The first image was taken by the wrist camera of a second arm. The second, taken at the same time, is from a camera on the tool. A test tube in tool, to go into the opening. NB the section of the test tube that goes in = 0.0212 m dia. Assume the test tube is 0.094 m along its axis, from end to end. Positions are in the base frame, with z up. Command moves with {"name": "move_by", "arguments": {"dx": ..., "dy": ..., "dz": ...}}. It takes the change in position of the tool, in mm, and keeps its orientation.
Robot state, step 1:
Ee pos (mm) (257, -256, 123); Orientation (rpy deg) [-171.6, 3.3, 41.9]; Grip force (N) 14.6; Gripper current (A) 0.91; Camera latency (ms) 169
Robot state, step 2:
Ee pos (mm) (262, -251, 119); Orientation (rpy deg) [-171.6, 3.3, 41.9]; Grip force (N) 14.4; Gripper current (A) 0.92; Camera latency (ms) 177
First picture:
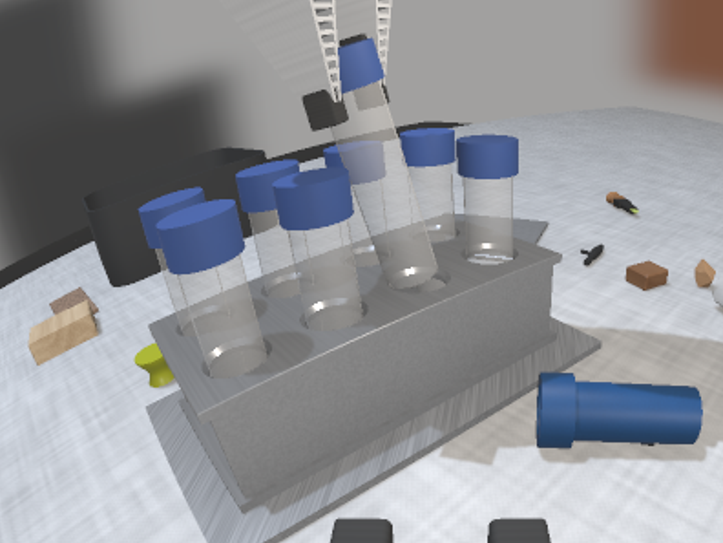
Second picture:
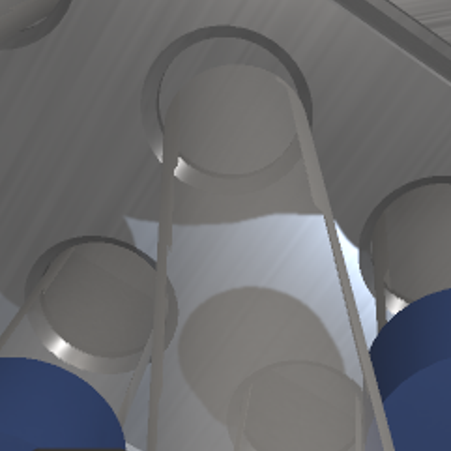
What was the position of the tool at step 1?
(257, -256, 123)
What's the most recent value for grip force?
14.4 N
